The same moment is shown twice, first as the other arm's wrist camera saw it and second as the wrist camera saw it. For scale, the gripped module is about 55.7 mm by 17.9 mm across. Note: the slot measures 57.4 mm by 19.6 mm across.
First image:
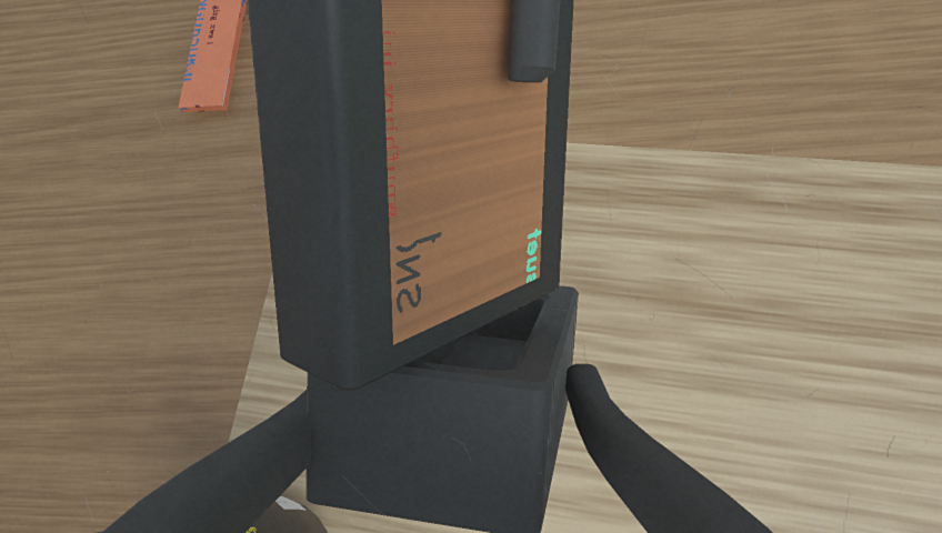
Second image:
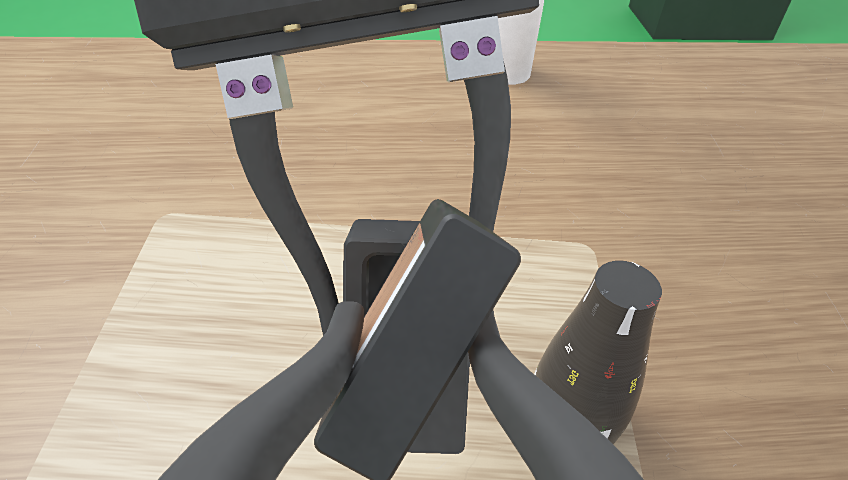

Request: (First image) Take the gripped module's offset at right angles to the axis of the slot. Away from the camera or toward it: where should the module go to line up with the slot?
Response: Away from it
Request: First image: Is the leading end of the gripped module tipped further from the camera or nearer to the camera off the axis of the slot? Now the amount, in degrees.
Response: 9 degrees further
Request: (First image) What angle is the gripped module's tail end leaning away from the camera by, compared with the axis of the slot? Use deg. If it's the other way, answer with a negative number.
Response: -9
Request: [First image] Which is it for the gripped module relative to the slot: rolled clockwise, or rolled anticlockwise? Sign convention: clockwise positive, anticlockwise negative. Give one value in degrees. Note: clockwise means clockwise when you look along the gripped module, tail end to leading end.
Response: 28
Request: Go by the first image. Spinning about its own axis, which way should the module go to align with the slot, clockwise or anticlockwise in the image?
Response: It should go anticlockwise.
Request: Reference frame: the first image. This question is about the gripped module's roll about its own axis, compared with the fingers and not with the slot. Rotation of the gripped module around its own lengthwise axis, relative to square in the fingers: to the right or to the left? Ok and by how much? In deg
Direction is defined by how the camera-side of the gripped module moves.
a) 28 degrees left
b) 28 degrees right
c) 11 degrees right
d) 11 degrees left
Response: a
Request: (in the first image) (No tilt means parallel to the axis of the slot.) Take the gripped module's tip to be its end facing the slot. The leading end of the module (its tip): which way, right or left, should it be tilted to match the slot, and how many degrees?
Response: Left, 3°
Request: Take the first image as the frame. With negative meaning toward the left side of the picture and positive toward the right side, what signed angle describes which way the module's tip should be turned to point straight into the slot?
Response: -3°
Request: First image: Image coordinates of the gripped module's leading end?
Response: [435, 320]
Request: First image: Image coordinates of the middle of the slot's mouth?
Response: [484, 319]
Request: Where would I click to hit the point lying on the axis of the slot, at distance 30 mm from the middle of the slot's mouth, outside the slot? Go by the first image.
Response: [492, 171]
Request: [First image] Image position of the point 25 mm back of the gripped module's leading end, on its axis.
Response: [434, 182]
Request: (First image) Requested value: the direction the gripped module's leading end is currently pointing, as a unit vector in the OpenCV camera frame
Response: [-0.01, 0.94, 0.34]
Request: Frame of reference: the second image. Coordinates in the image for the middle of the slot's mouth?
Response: [395, 342]
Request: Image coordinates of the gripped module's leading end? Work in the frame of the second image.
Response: [413, 289]
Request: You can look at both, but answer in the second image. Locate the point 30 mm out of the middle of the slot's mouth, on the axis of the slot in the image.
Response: [390, 387]
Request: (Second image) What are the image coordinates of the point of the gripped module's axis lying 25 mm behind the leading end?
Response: [414, 305]
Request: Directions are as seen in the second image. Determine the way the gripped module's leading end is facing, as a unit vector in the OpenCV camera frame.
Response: [-0.02, -0.10, 0.99]
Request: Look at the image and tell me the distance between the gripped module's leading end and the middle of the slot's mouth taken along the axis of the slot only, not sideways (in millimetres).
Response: 4.5
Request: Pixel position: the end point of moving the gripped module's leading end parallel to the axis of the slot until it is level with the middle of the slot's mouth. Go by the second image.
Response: [414, 284]
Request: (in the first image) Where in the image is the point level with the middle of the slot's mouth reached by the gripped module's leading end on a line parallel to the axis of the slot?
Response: [434, 344]
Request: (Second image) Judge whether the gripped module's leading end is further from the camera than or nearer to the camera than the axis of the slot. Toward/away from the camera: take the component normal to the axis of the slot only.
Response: nearer
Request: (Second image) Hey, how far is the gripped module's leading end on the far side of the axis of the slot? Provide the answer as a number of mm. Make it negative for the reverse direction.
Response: -20.1
